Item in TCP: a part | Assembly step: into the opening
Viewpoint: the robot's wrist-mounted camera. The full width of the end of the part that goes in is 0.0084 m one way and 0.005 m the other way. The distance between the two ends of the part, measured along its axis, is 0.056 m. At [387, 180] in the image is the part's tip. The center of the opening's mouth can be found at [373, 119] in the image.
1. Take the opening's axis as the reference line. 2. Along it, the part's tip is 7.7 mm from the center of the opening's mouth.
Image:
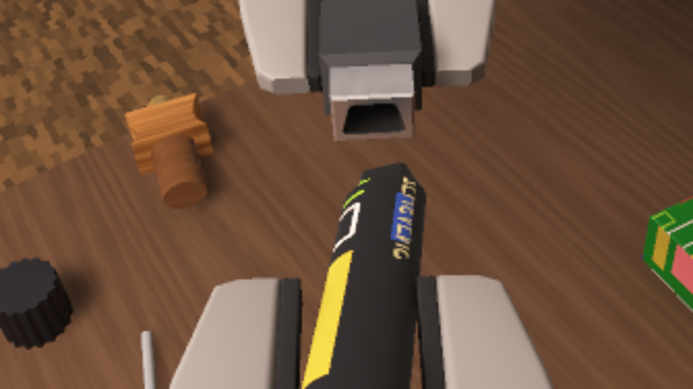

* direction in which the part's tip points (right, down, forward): [0.12, -0.57, 0.81]
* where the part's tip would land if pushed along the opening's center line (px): [385, 144]
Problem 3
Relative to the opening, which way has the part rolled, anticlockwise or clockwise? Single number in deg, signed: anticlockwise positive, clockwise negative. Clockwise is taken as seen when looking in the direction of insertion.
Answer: 16
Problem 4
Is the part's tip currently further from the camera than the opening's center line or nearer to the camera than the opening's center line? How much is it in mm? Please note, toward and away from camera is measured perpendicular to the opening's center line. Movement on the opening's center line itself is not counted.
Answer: further, 4.8 mm
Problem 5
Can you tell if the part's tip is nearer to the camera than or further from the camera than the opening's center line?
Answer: further
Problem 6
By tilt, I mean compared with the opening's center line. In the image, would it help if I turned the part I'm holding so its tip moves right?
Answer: No
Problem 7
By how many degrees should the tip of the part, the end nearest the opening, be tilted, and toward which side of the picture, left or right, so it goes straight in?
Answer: 6° to the left
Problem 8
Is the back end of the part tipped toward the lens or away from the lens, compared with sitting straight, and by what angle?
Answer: Toward the lens, 16°
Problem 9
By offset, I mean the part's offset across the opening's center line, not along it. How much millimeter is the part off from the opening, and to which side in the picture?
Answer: 1.6 mm to the right
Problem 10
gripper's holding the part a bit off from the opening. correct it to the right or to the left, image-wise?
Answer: to the left
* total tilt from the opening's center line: 17°
